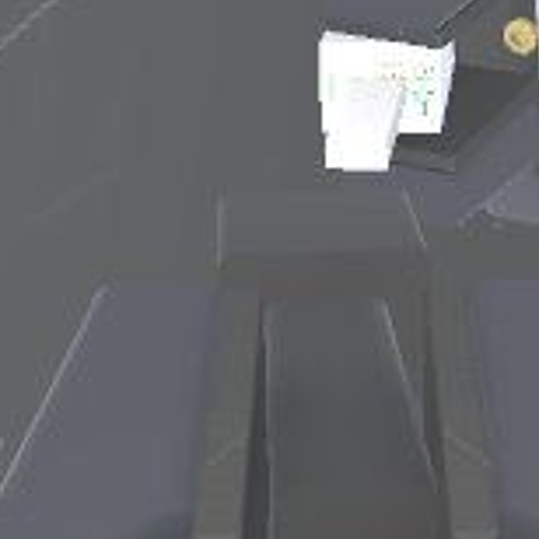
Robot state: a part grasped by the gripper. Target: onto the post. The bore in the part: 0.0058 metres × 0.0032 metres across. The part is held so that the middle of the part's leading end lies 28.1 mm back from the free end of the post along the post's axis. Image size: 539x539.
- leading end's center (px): [314, 260]
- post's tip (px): [354, 157]
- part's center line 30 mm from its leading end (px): [347, 459]
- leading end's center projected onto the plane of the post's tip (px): [364, 126]
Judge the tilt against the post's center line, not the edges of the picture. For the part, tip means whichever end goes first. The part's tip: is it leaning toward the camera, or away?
away
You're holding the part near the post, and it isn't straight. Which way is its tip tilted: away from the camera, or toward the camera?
away
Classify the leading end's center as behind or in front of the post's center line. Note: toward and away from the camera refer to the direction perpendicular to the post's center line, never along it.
in front
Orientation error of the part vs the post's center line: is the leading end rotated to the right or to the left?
left
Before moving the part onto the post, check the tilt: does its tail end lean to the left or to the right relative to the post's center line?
right
